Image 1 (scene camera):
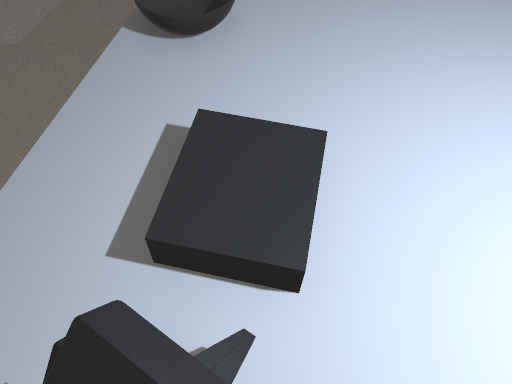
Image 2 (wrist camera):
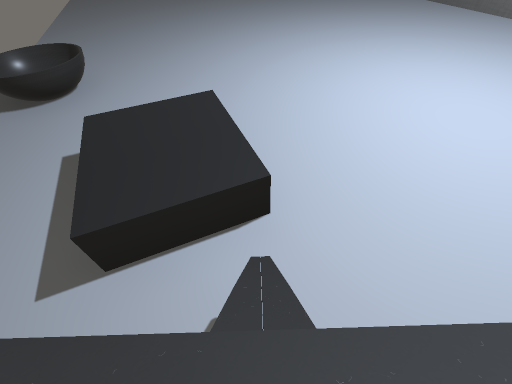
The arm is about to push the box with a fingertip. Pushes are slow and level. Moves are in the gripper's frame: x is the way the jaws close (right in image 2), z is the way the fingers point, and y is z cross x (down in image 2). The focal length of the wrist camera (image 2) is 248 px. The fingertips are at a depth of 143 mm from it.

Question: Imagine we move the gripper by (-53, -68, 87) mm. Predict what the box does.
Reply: It slides, and turns counterclockwise by about 10° (seen from above).

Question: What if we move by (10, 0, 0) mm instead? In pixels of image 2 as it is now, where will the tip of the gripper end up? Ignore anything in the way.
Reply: (277, 260)

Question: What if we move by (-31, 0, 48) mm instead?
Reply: (219, 235)

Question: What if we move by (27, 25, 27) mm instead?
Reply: (300, 276)
